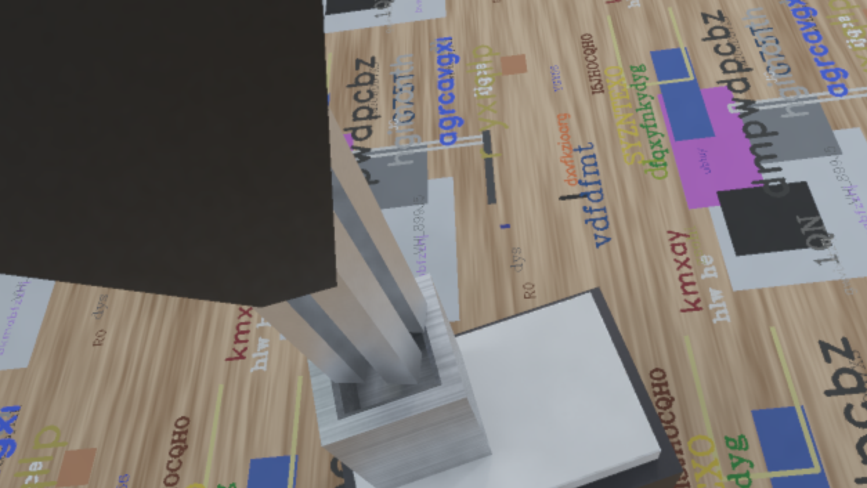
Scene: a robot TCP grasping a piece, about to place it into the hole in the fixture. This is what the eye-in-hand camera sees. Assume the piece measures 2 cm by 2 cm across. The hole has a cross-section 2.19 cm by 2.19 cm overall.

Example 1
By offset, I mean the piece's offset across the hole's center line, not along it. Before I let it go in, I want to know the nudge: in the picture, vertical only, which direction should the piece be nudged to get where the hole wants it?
Down
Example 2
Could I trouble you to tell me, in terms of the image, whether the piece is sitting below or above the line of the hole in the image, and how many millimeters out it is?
Above, 2.7 mm
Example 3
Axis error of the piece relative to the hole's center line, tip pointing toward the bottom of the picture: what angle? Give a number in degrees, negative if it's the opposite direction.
-3
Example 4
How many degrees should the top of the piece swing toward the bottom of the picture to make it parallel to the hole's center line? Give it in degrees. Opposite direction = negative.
-3
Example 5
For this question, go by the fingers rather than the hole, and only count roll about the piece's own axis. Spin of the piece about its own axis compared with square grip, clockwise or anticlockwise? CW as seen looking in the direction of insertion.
Clockwise
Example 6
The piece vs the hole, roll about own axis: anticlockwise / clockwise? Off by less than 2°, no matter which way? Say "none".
Clockwise
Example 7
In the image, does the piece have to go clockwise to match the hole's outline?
No.
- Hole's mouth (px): (379, 354)
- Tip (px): (382, 342)
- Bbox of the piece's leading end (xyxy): [334, 303, 427, 384]
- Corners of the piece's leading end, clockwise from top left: (348, 303), (427, 303), (418, 384), (334, 382)
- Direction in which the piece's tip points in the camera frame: [0.11, 0.49, 0.87]
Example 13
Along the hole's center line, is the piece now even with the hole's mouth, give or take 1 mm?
Yes
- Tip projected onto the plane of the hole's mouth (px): (382, 343)
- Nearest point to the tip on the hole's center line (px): (378, 353)
